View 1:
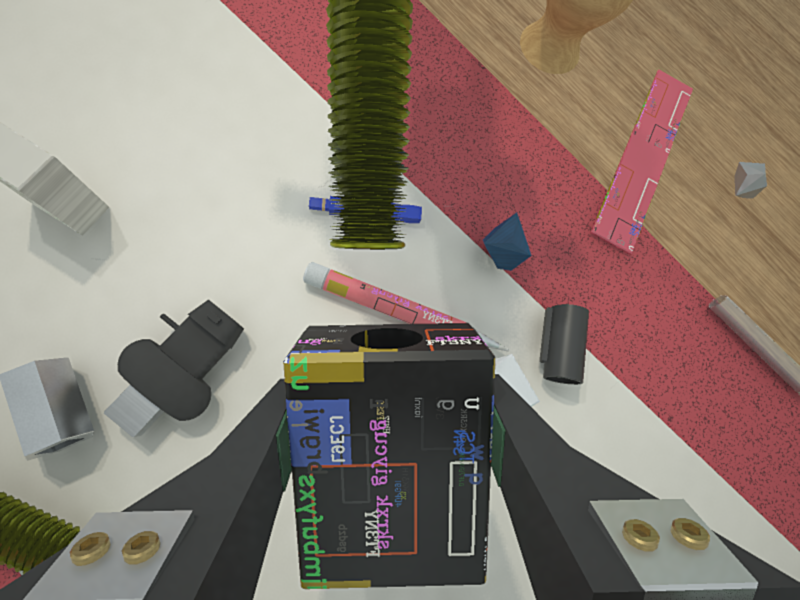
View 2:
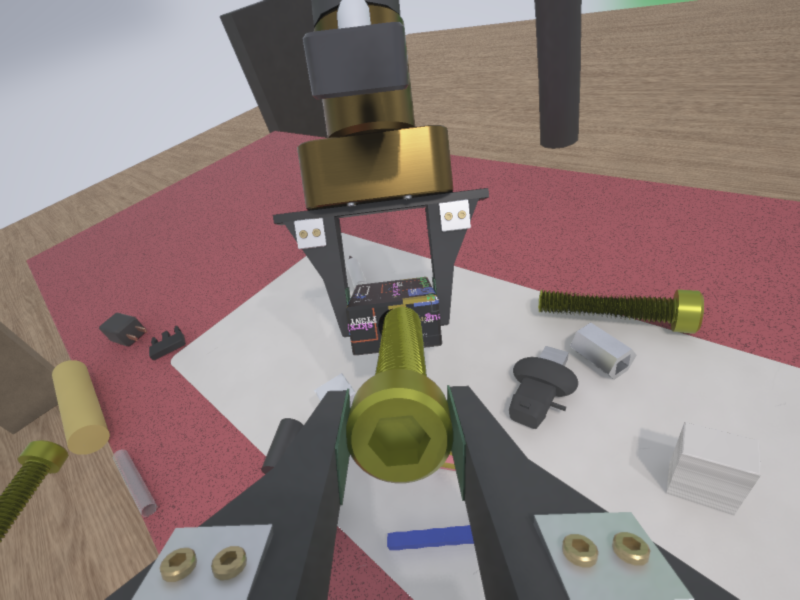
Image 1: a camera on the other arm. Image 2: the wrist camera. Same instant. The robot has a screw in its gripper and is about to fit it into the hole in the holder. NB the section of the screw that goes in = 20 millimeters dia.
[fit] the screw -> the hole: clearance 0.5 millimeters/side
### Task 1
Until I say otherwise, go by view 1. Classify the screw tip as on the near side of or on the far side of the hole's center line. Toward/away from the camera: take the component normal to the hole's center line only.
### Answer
near side
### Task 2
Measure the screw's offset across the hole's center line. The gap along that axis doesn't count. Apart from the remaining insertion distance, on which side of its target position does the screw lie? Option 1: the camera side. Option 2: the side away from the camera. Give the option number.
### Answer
1
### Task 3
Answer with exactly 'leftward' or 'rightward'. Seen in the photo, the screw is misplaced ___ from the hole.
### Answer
leftward
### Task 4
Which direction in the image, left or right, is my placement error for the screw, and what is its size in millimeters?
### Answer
Left, 5 mm
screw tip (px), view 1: (367, 247)
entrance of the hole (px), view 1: (386, 337)
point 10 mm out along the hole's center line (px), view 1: (386, 303)
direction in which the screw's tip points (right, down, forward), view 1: [-0.02, 0.98, 0.20]
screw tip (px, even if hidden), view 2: (402, 323)
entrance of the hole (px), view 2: (395, 325)
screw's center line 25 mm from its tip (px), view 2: (401, 339)
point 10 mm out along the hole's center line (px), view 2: (395, 330)
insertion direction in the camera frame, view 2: [-0.01, -0.24, 0.97]
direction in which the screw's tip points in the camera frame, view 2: [0.03, -0.27, 0.96]
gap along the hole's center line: 27 mm
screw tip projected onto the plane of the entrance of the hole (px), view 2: (401, 311)
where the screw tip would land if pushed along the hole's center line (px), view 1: (370, 347)
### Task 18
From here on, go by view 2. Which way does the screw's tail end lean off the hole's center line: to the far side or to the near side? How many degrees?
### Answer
1 deg to the far side
